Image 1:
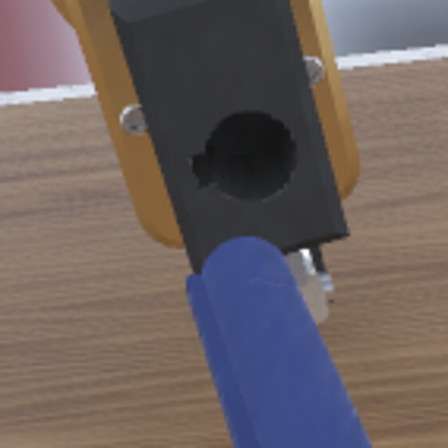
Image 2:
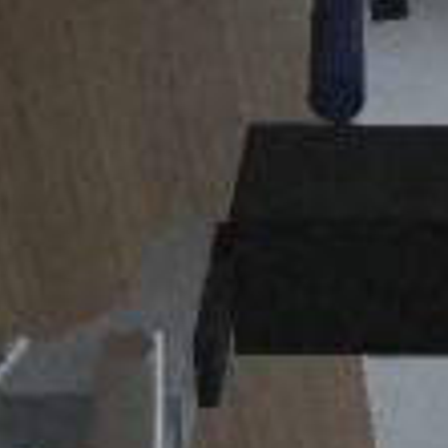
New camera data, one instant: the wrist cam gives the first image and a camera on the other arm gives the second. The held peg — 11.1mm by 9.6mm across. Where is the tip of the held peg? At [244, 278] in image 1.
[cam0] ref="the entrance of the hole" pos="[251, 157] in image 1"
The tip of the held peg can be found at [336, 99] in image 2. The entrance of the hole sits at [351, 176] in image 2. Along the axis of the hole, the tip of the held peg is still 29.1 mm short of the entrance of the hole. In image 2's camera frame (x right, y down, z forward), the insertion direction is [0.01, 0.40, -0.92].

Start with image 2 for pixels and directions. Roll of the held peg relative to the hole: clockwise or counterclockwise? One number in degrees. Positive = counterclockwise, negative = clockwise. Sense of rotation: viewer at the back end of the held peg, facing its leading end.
-11

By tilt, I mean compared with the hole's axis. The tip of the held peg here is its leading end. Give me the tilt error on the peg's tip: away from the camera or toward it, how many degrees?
Away from the camera, 3°

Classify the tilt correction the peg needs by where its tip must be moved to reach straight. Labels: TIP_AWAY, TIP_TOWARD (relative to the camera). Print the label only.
TIP_TOWARD

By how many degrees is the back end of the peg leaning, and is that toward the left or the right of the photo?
2°, toward the left.

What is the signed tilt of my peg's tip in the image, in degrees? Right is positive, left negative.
2°

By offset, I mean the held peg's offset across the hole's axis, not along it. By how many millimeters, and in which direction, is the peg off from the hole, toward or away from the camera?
4.3 mm away from the camera

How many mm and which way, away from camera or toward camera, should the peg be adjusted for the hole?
4.3 mm toward the camera.
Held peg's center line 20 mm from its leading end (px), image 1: [275, 356]
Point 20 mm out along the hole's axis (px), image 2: [354, 105]
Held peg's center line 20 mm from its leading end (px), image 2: [337, 39]
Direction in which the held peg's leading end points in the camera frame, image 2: [0.04, 0.46, -0.89]
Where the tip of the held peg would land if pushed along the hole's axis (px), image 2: [328, 201]
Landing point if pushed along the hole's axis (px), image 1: [225, 191]

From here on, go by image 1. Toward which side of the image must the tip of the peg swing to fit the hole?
Right

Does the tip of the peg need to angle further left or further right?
Further right

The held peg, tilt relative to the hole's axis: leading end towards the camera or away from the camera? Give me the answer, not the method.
Towards
